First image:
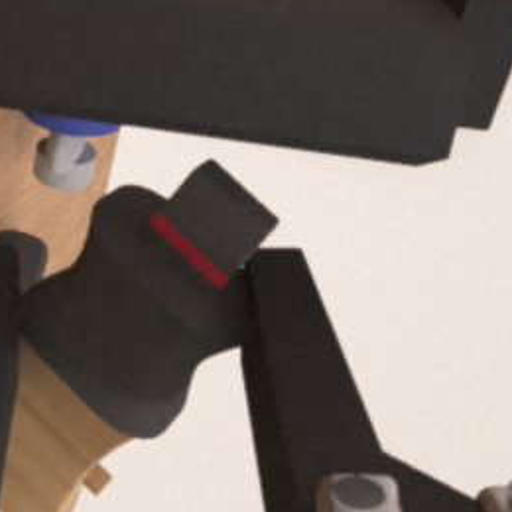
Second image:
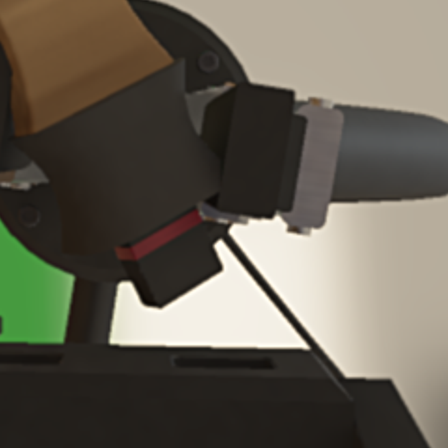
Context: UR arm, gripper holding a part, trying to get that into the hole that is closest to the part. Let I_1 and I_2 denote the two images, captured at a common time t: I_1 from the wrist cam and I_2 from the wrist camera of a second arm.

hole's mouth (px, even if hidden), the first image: [291, 115]
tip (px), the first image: [238, 194]
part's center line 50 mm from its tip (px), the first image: [18, 449]
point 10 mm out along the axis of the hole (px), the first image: [275, 189]
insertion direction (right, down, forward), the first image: [0.14, -0.94, -0.32]
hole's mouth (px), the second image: [223, 361]
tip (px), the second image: [184, 289]
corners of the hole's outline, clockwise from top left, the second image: [172, 355], [268, 356], [276, 369], [175, 366]
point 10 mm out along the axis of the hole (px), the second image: [224, 288]
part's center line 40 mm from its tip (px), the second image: [61, 26]
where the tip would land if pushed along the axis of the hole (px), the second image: [182, 353]
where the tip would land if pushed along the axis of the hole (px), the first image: [252, 124]
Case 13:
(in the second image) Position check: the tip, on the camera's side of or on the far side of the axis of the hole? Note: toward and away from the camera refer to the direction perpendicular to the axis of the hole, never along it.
far side
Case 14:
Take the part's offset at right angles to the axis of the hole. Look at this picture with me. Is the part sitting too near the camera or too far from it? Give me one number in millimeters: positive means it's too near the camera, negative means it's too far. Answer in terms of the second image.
-4.4 mm
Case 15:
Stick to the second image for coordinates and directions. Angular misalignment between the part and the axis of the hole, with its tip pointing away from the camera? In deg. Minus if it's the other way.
9
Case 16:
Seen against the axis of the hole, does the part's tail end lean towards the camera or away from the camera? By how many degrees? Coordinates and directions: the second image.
towards, 9°
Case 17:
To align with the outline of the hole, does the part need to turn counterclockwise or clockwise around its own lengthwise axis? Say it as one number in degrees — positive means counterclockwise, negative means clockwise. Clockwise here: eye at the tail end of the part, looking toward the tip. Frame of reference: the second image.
-26
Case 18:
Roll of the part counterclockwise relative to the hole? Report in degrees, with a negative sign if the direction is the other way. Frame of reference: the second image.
26
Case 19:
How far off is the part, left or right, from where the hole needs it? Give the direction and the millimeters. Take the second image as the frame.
5.5 mm left
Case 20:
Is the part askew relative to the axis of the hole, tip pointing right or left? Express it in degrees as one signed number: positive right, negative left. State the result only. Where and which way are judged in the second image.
25
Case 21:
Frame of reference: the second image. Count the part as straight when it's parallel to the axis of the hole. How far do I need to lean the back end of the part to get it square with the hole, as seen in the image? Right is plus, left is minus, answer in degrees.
25°
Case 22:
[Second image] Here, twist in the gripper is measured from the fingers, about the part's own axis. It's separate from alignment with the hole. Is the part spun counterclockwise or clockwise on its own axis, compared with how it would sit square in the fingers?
counterclockwise
